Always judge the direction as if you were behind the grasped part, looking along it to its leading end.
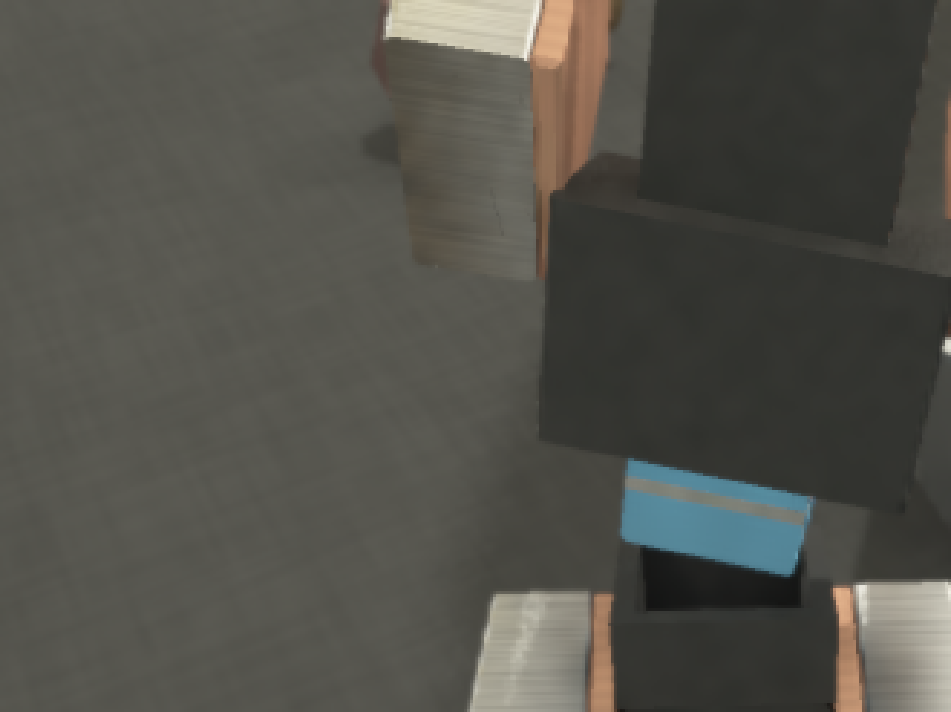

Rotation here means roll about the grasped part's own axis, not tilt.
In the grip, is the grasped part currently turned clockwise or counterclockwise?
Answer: Clockwise
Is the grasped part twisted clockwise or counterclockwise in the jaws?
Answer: Clockwise
